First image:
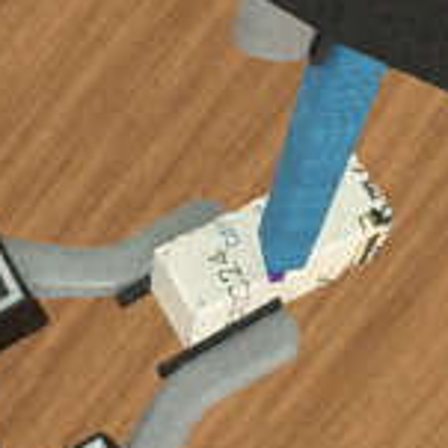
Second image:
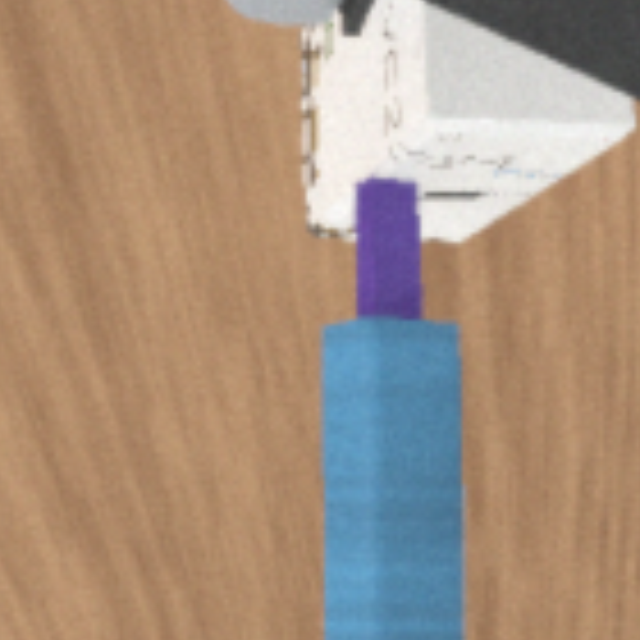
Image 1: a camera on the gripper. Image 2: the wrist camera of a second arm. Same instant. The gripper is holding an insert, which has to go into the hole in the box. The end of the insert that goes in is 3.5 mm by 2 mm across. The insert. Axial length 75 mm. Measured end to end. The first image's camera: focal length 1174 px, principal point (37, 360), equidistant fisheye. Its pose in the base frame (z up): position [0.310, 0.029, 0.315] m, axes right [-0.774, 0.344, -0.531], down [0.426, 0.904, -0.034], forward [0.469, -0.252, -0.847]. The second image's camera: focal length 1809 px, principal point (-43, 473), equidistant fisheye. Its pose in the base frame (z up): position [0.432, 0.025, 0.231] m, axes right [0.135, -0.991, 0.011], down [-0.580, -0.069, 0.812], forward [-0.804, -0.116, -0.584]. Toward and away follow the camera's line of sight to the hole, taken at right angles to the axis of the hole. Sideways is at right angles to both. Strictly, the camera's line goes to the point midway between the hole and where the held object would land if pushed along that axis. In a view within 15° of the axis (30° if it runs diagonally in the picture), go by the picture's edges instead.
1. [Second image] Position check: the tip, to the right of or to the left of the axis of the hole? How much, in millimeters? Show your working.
Tip at (386, 181), hole at (451, 195)
Gap along the axis ≈ 0.2 mm
Pushed straight in, it lands at (385, 179)
Its miss has a component of 64.8 px left
Scale that way ≈ 15.42 px/mm
Offset = 64.8 / 15.42 = 4.2 mm
Answer: left, 4.2 mm
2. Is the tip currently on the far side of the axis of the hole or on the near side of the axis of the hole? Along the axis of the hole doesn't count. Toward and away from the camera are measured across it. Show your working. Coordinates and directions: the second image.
The second image: tip at (386, 181), hole at (451, 195)
The first image: tip at (273, 271), hole at (279, 229)
Let g be the gap along the axis, d the offset away from the second image's camera, and s the offset to the right in the second image
s ≈ -4.2 mm
In the second image it looks -1.0 mm out along the axis: 0.98 g + 0.19 d = -1.0
In the first image it looks -6.2 mm out along the axis: 0.44 g + 0.8 d + 0.4 s = -6.2
Solving: g = 0.1 mm, d = -5.7 mm
Answer: near side
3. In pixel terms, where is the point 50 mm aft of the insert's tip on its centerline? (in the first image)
(334, 95)
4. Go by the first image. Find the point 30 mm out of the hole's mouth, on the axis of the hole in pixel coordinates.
(312, 131)
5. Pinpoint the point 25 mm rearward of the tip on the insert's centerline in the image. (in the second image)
(393, 582)
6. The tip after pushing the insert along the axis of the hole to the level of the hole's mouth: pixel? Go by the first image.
(273, 272)
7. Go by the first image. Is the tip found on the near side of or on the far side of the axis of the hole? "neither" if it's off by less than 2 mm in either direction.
near side
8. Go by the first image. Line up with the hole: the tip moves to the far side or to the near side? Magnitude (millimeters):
far side, 7.0 mm
